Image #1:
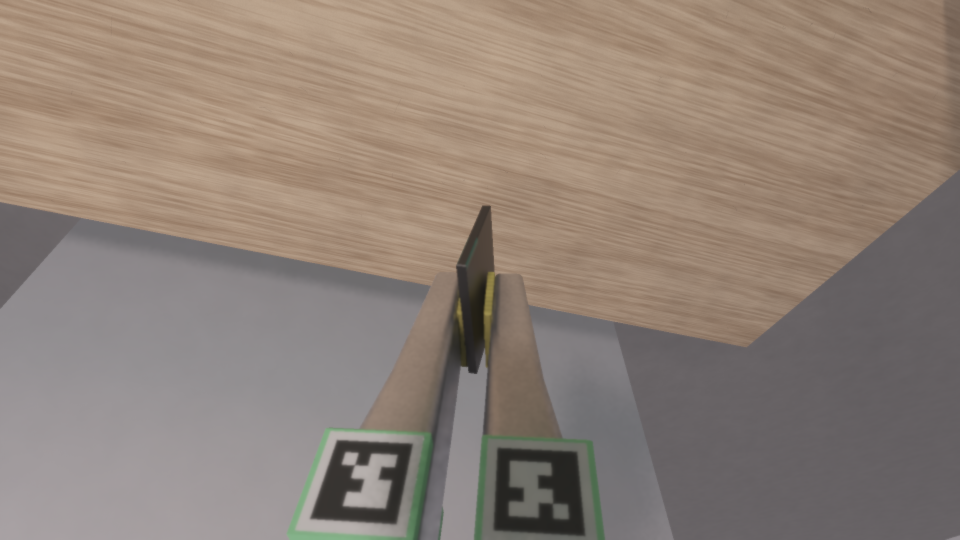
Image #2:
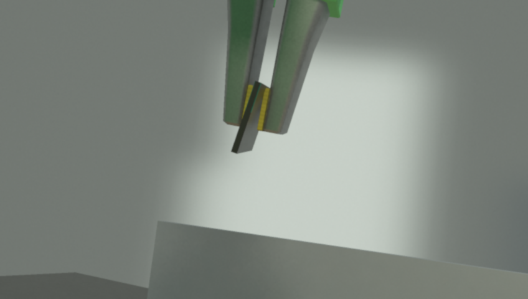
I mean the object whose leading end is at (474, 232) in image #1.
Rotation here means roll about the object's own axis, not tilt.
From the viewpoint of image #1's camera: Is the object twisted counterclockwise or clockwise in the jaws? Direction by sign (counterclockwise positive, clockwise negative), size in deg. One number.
-9
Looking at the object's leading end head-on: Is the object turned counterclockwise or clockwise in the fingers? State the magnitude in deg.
Clockwise, 9°
